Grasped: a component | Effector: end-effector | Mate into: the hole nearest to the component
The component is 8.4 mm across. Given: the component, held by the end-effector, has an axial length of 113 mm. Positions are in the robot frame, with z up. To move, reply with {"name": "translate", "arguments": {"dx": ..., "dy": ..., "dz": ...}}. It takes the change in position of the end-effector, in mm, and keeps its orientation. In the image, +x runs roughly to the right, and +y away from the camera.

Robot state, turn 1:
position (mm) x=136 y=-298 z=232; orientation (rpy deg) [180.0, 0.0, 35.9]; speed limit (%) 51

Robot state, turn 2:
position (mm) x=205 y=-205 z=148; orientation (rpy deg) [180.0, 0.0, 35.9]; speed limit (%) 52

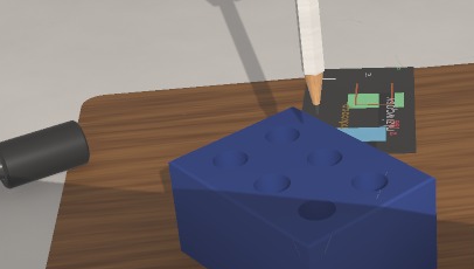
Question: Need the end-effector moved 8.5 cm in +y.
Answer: {"name": "translate", "arguments": {"dx": 0, "dy": 85, "dz": 0}}
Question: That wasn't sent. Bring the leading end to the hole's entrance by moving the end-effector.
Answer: {"name": "translate", "arguments": {"dx": 0, "dy": 7, "dz": -22}}
